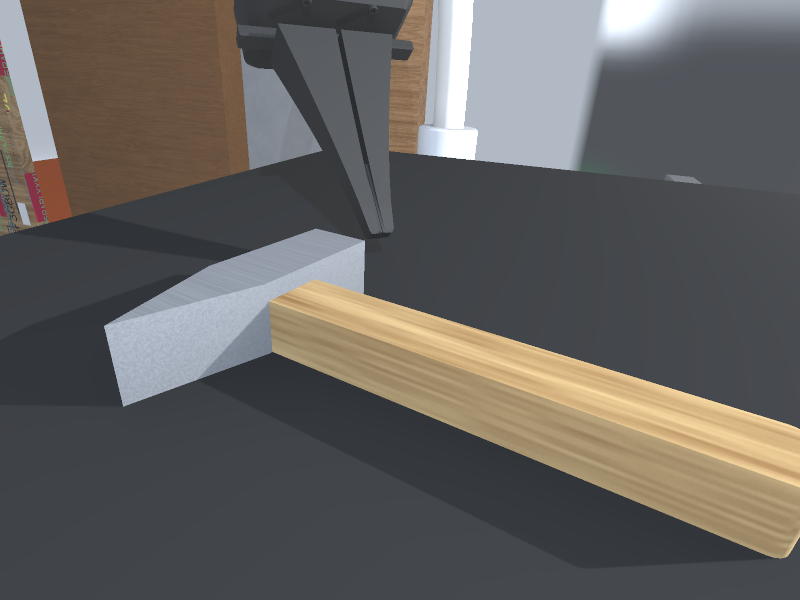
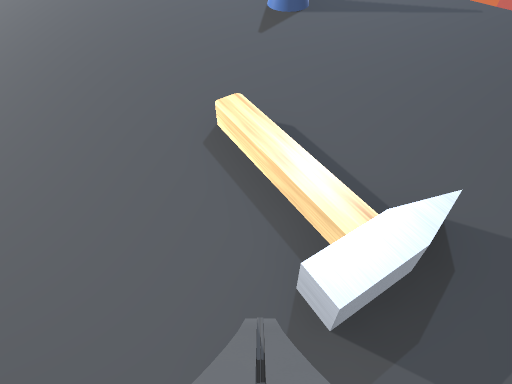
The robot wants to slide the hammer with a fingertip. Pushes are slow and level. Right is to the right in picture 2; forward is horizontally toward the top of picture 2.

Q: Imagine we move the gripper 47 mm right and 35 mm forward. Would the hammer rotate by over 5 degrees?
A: No
